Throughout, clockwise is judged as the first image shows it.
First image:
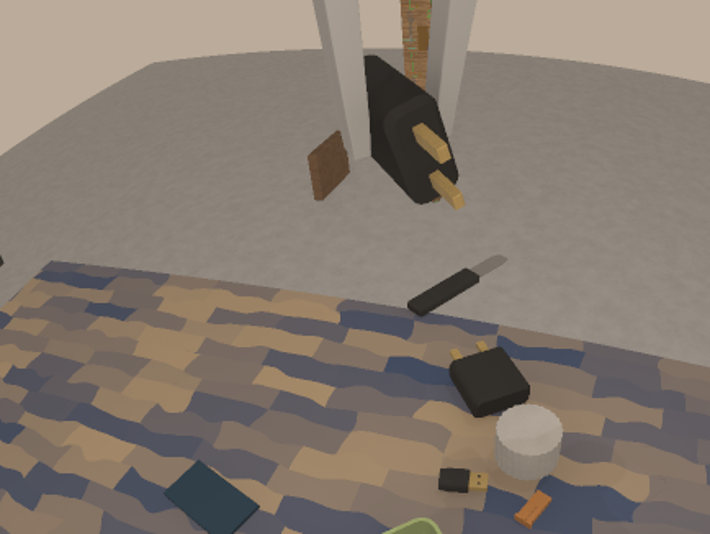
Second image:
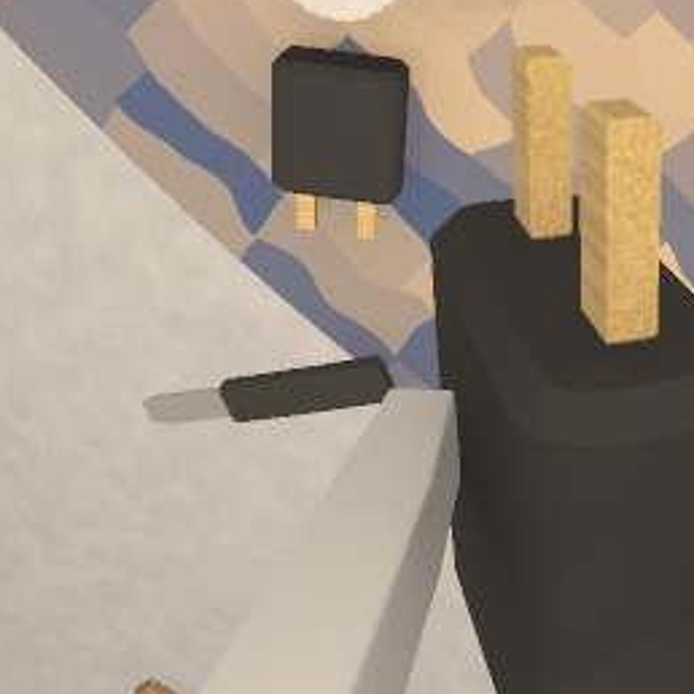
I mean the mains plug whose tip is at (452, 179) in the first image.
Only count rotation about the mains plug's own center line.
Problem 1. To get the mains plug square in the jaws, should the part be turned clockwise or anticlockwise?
clockwise
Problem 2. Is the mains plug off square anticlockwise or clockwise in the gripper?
anticlockwise
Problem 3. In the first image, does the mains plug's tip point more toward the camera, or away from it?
toward
